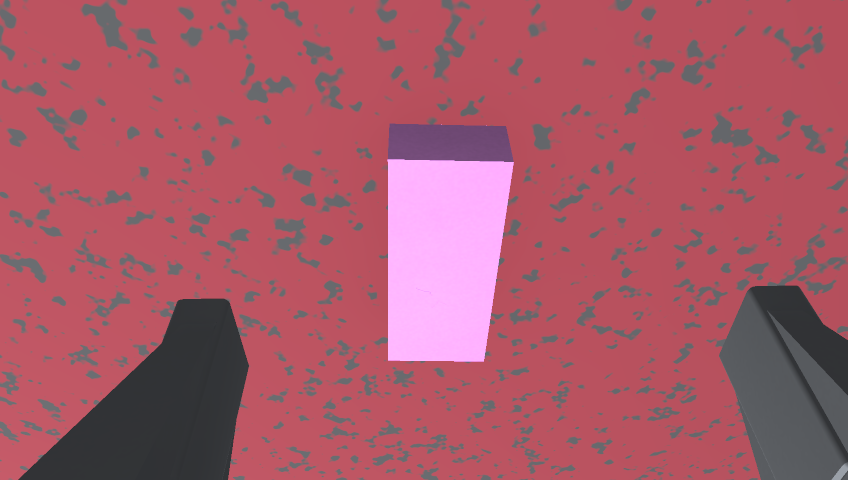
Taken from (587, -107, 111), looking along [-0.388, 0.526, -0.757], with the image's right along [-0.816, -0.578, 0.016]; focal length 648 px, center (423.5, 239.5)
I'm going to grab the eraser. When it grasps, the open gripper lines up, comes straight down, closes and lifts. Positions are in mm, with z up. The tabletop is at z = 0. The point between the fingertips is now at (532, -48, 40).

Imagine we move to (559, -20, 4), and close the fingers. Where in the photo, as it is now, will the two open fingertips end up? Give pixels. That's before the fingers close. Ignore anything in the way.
(97, 226) and (474, 218)

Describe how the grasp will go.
A finger hits the eraser on the way in.
